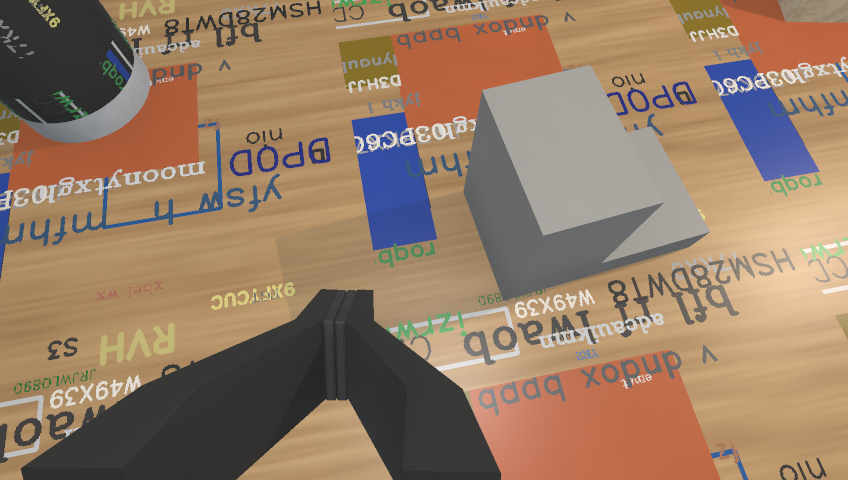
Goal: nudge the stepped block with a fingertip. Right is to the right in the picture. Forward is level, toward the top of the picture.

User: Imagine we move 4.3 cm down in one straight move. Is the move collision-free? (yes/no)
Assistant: yes

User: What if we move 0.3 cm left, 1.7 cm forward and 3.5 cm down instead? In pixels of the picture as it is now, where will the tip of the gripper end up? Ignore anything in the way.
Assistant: (356, 298)

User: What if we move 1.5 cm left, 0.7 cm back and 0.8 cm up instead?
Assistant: (280, 347)

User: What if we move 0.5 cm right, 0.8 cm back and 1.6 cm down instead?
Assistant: (371, 365)

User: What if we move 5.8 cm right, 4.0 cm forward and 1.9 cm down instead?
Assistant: (533, 220)

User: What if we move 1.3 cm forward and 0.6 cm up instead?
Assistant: (347, 273)

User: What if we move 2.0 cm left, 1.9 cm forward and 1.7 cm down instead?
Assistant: (294, 276)

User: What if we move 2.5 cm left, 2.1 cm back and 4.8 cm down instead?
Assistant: (290, 415)

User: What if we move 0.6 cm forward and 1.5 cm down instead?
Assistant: (355, 315)
